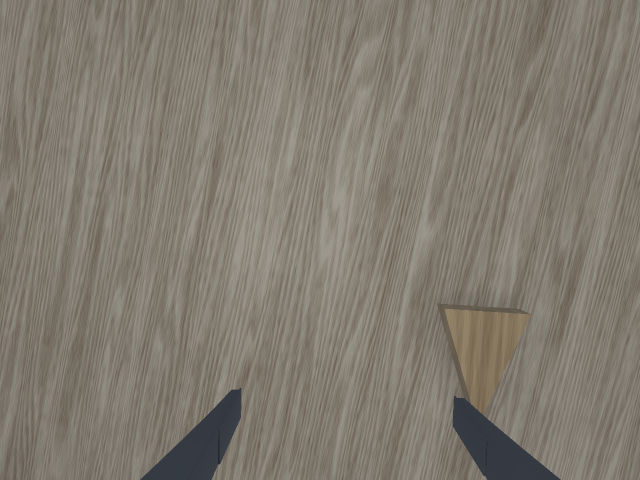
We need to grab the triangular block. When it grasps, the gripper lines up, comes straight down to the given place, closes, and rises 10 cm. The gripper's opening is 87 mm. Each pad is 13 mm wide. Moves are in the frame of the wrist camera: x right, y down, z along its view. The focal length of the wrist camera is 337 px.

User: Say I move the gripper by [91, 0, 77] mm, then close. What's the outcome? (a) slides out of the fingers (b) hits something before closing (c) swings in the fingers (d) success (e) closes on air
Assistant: d

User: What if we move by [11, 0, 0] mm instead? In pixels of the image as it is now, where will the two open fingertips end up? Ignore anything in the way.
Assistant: [268, 402] and [480, 410]

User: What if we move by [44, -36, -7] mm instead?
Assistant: [348, 319] and [573, 326]

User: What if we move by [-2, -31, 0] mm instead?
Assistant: [236, 328] and [447, 336]

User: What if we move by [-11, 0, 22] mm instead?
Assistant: [228, 380] and [411, 387]

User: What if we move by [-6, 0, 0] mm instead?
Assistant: [226, 402] and [437, 410]

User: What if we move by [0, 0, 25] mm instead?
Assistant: [253, 377] and [432, 384]

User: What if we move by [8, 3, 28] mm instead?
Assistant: [270, 381] and [445, 388]
